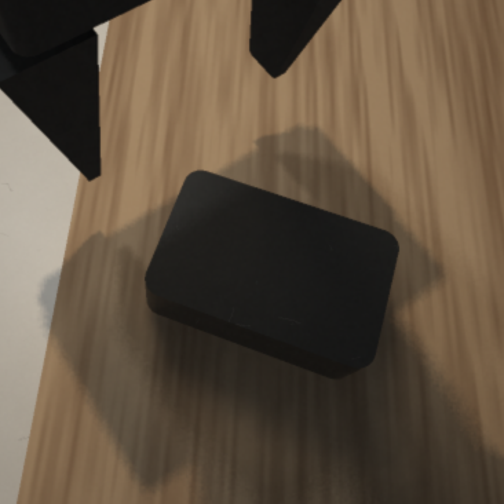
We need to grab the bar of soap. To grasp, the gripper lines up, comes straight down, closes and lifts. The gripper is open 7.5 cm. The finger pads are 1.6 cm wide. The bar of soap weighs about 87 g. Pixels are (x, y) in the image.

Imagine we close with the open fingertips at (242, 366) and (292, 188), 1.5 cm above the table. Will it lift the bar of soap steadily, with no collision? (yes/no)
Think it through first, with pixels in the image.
Way in: clear.
The fingers overlap it by 0.9 cm from their tips.
Width at the pads: 5.4 cm
Once gripped, the pads press on it head-on.
Weight: about 87 g
Center of mass: (267, 273), 0.0 cm horizontally from the middle of where it's gripped
The pads can hold that.
Answer: yes
